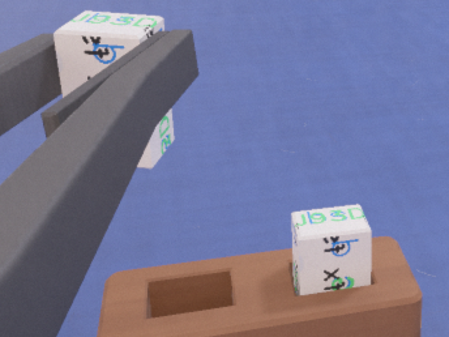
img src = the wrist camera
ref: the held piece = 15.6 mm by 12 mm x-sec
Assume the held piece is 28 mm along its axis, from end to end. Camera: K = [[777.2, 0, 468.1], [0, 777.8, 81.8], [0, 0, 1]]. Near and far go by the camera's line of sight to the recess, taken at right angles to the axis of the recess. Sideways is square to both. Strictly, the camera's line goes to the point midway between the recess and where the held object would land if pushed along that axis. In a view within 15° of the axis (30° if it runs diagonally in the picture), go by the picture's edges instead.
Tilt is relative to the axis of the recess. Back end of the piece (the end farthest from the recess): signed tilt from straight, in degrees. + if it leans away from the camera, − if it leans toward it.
-4°
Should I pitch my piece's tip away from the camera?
No.
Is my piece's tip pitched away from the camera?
Yes.
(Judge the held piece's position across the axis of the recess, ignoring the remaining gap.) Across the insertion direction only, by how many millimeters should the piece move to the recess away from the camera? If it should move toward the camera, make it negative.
-7.3 mm
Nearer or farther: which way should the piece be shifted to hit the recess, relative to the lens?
Nearer
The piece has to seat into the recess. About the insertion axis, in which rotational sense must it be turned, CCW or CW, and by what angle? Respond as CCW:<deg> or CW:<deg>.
CCW:20
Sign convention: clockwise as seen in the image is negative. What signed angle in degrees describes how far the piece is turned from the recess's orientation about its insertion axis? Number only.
-20
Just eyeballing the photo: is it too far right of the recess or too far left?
It's too far left.
